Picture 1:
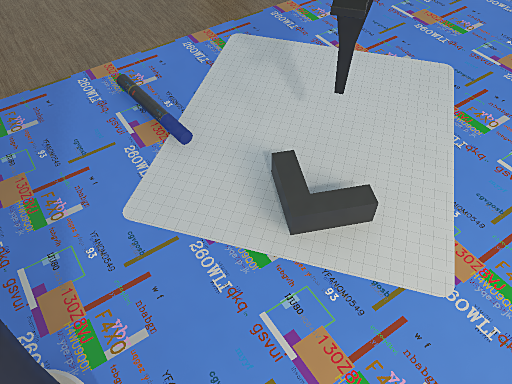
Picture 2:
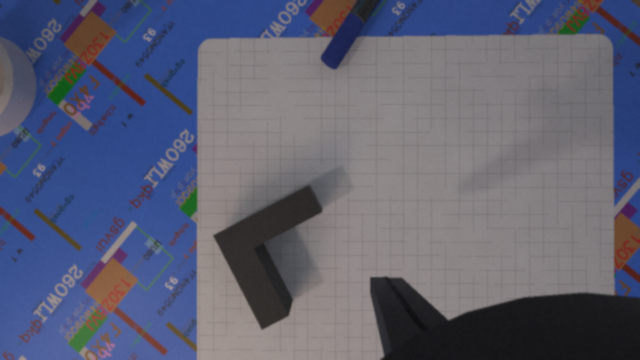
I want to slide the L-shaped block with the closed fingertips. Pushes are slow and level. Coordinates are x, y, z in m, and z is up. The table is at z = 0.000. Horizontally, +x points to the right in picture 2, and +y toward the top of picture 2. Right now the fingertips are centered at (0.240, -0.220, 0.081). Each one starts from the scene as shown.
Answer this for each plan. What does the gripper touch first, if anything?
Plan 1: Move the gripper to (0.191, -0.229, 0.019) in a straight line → Nothing
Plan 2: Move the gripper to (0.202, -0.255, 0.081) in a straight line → Nothing
